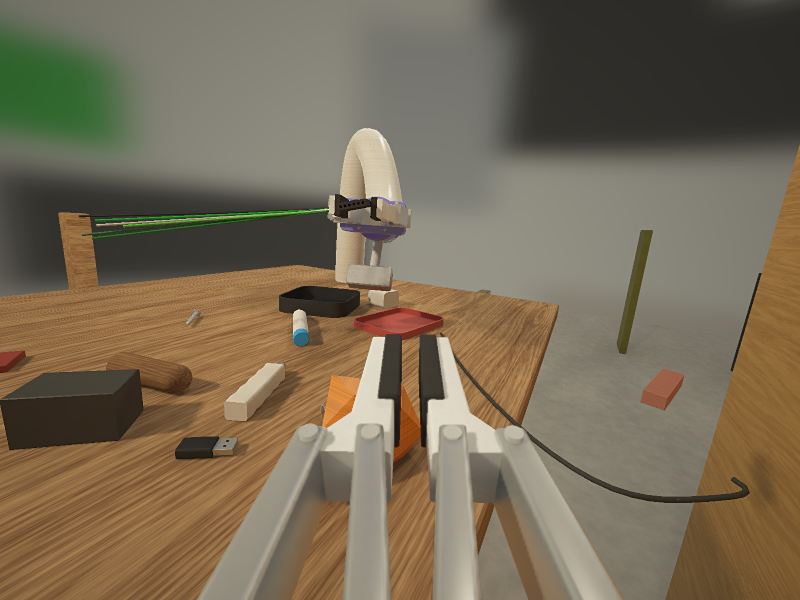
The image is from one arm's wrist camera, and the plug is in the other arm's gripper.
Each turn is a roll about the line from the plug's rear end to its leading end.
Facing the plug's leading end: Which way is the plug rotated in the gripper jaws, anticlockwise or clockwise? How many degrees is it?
Anticlockwise, 14°
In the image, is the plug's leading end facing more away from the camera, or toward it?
Toward
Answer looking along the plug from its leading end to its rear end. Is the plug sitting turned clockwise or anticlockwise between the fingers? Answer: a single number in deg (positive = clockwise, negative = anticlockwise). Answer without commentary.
-14
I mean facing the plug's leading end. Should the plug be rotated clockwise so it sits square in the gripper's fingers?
Yes
